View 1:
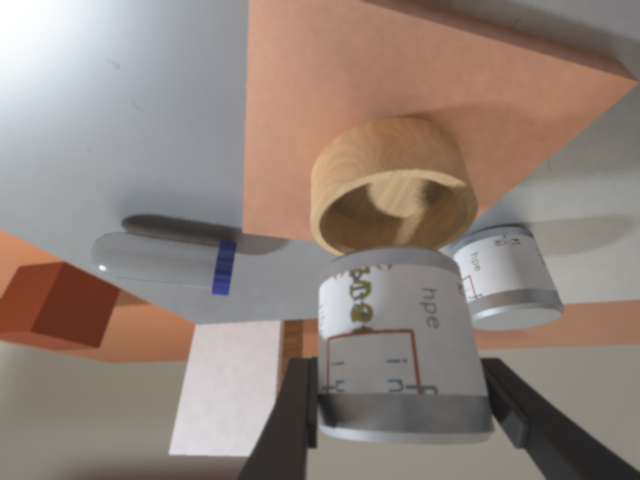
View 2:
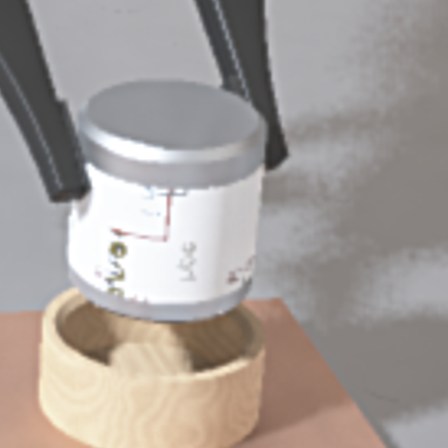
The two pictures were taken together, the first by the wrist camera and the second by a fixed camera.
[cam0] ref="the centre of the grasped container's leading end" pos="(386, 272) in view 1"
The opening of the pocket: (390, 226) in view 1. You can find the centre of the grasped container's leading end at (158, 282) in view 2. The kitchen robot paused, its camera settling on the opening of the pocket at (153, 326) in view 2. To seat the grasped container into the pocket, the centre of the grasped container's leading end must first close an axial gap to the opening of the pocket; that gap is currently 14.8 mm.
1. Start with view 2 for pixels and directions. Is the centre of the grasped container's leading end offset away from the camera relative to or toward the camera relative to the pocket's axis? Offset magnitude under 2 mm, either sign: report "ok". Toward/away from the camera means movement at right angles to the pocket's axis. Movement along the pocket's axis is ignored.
toward
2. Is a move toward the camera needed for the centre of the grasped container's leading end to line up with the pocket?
no
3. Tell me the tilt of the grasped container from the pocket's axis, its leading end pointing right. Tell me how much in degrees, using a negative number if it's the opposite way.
0
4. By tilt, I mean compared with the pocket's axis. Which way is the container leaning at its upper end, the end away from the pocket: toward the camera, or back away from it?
Toward the camera
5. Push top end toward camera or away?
away
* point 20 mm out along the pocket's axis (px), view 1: (398, 281)
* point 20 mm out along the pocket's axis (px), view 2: (158, 253)
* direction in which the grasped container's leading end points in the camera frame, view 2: [0.01, 0.90, 0.44]
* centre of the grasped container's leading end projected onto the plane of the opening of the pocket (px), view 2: (154, 336)
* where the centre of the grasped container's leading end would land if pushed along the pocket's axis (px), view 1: (381, 233)
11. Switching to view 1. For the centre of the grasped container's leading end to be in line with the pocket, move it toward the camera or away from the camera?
toward
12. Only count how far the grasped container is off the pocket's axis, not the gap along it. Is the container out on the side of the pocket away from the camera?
Yes
